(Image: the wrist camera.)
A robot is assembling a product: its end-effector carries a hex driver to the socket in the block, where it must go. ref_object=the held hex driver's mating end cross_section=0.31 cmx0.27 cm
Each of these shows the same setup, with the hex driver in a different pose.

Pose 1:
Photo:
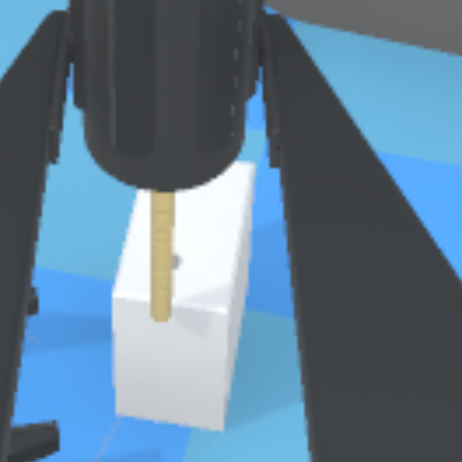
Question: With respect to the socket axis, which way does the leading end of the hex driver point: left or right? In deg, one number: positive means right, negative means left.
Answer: 0
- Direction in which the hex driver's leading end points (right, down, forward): [0.00, 0.73, 0.68]

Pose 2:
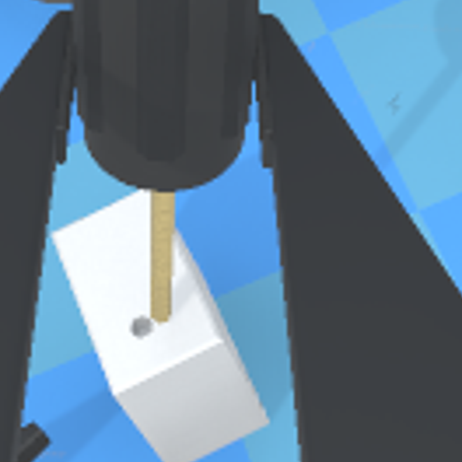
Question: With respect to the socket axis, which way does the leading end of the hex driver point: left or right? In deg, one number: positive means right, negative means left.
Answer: -16
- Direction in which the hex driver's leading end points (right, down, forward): [0.00, 0.73, 0.68]

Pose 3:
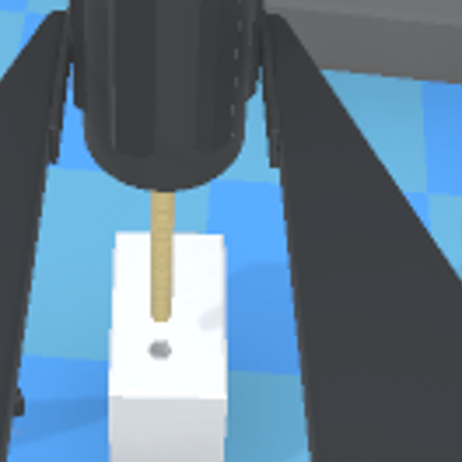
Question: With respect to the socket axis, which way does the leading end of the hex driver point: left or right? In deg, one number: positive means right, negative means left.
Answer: 0
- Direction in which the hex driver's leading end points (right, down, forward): [0.00, 0.73, 0.68]

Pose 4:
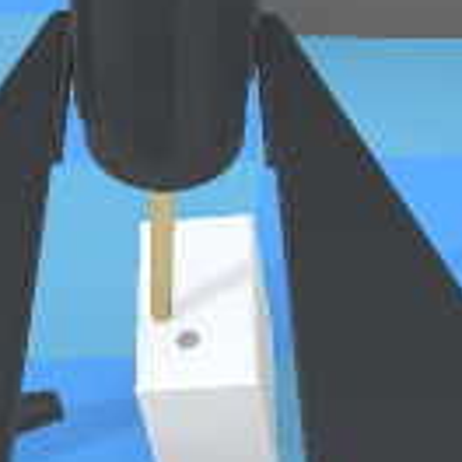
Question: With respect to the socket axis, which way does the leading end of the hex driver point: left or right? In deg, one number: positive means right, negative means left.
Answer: -8
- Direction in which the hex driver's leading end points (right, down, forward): [0.00, 0.73, 0.68]

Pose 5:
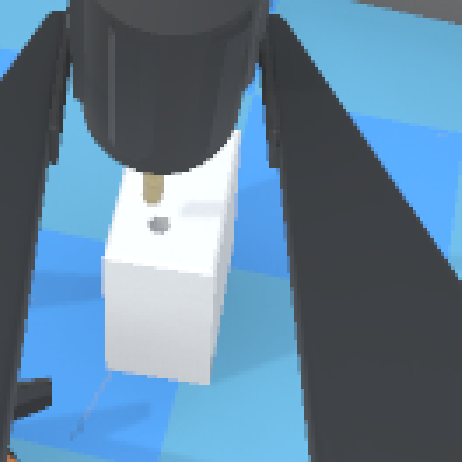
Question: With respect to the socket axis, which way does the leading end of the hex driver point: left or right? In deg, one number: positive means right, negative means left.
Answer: -1
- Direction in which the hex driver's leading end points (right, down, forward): [-0.01, 0.45, 0.90]

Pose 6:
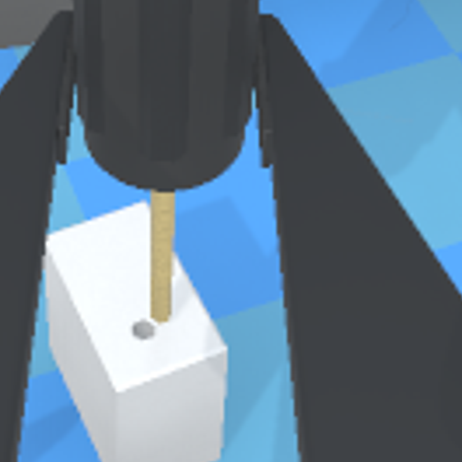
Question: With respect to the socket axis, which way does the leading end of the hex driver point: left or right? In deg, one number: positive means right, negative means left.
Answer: 0
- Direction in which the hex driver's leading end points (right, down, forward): [0.00, 0.73, 0.68]

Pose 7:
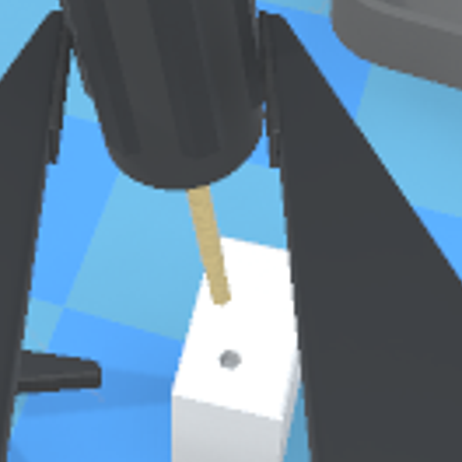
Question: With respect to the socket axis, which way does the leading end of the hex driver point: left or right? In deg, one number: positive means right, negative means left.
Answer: 8
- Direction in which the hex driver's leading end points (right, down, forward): [0.16, 0.69, 0.71]

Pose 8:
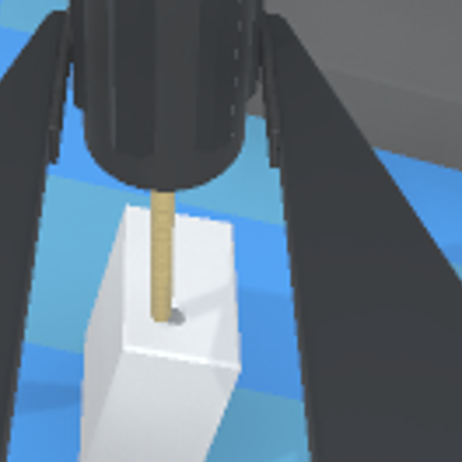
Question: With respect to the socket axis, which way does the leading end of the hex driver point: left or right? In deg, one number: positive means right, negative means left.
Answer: 10
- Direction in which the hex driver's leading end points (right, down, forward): [0.00, 0.73, 0.68]
